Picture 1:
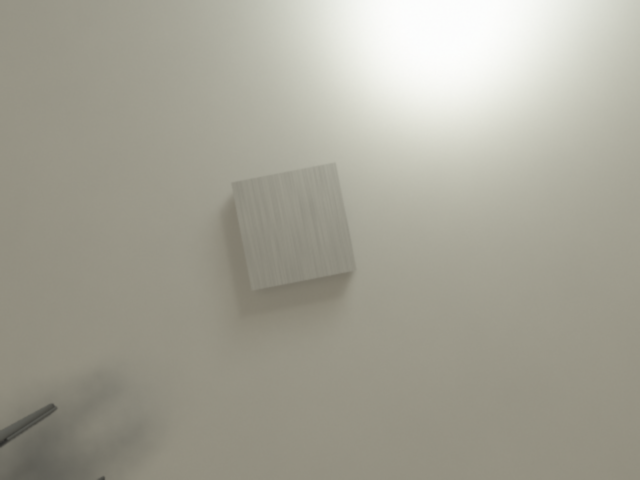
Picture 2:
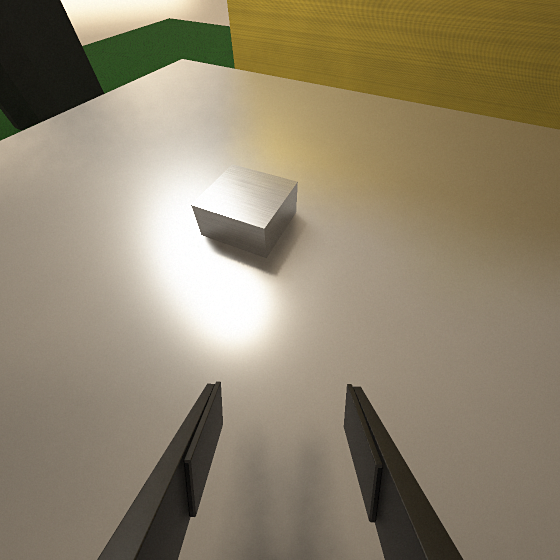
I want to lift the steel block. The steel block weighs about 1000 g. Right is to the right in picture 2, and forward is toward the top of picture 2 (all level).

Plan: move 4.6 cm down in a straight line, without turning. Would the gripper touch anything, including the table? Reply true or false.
false
